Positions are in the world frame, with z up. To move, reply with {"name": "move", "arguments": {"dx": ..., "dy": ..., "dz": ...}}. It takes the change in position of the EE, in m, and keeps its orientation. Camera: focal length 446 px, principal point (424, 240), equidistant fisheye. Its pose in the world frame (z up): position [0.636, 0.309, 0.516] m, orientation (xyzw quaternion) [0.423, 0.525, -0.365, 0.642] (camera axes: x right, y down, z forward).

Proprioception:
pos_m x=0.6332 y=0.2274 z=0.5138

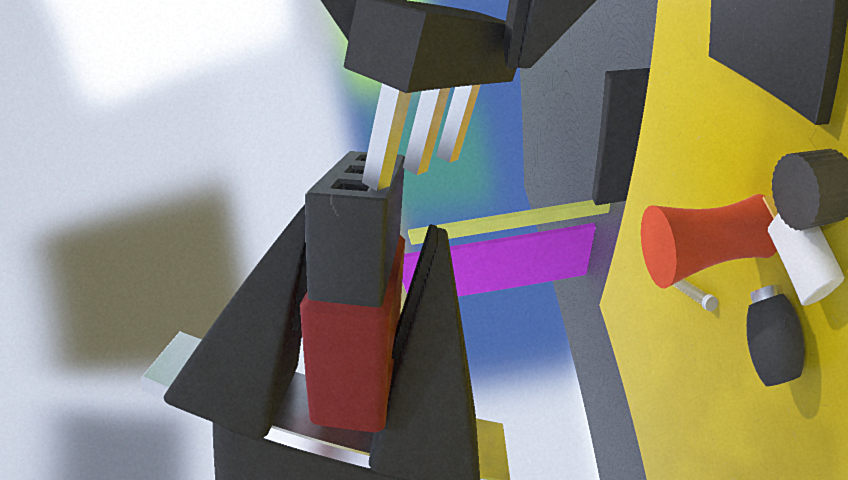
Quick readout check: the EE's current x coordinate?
0.6332
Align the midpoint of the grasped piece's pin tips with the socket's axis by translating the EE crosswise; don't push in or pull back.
{"name": "move", "arguments": {"dx": -0.0028, "dy": -0.0030, "dz": 0.0103}}
